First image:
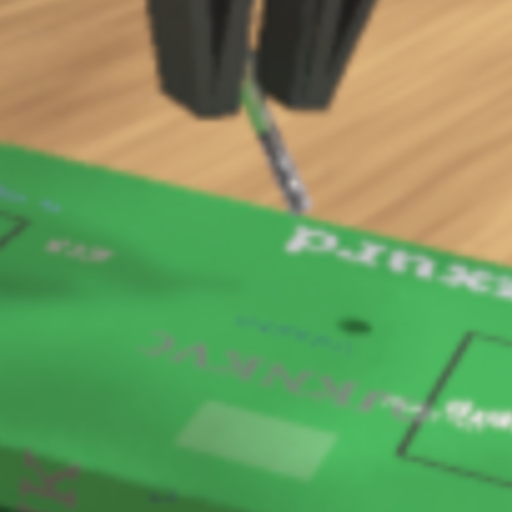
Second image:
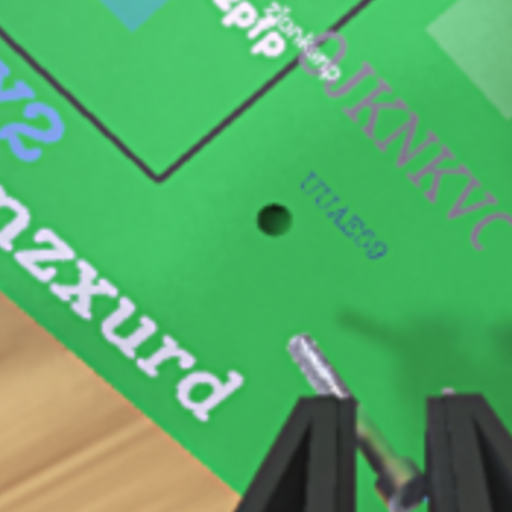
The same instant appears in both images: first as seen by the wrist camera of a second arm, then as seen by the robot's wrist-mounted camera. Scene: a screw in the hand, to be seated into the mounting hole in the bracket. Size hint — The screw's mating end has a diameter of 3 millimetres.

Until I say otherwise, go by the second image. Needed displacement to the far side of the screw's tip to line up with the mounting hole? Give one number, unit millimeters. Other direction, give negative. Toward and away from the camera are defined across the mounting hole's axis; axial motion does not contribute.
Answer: -9.2
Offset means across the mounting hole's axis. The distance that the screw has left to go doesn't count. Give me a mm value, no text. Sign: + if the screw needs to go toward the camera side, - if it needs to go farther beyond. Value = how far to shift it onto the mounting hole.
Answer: 9.2
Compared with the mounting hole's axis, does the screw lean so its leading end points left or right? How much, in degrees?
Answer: 30° left
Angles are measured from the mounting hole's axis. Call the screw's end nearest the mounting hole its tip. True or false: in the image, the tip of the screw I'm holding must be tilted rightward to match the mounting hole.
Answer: True
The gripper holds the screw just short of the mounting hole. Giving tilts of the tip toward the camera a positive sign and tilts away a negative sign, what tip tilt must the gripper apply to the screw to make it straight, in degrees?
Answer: -4°
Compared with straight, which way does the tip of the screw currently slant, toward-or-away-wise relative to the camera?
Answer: Toward the camera
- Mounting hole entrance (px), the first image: (353, 326)
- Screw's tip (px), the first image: (300, 209)
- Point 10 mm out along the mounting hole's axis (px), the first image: (365, 248)
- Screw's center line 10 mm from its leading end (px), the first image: (271, 141)
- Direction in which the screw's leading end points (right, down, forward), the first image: [0.37, 0.88, 0.29]
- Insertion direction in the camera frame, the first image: [-0.13, 0.98, 0.17]
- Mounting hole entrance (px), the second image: (274, 220)
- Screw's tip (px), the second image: (299, 343)
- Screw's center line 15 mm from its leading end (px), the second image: (365, 434)
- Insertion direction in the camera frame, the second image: [-0.03, -0.31, 0.95]
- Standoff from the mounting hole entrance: 11.4 mm
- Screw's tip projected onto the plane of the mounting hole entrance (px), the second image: (304, 289)
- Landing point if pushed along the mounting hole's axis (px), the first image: (287, 296)
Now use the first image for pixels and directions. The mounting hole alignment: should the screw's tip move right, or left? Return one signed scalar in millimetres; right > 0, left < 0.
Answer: 8.5
